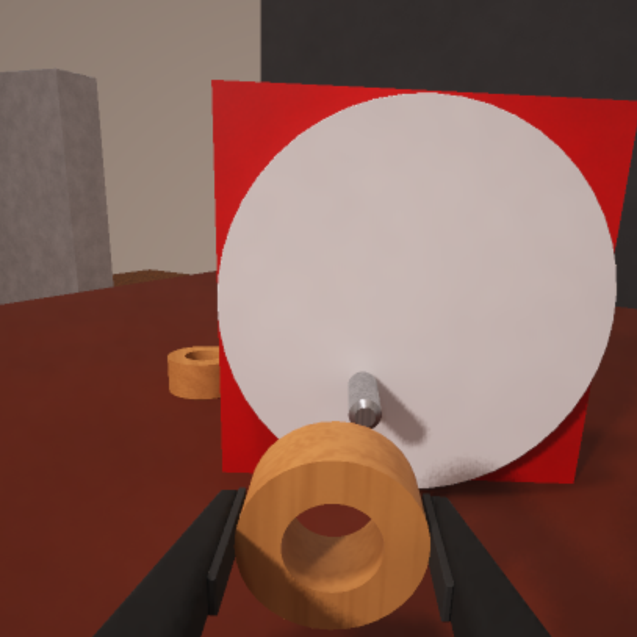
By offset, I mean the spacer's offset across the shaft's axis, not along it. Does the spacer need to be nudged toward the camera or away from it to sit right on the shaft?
Toward it

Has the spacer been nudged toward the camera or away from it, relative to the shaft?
Away from it

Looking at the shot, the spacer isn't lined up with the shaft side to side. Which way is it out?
Left
